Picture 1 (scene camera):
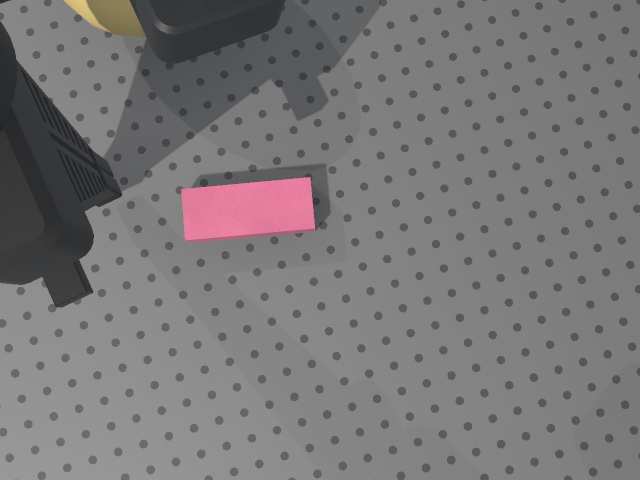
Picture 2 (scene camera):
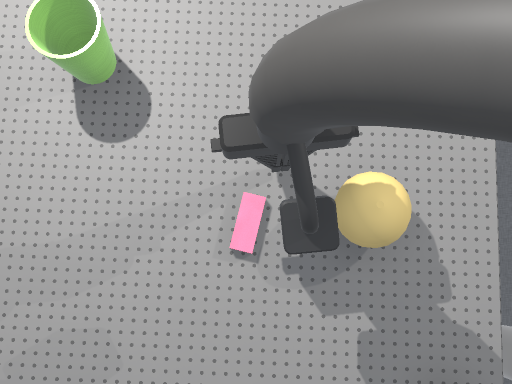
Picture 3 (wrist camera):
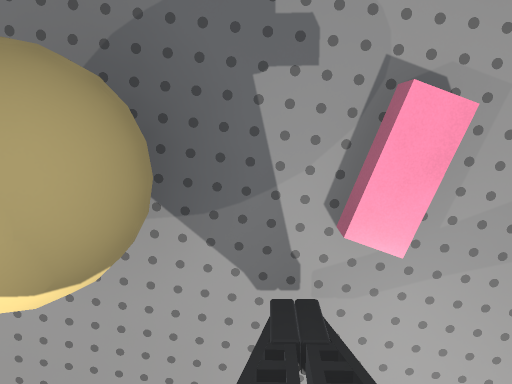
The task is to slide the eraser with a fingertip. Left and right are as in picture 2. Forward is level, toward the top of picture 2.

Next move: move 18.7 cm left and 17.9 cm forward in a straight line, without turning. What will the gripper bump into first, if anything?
The cup
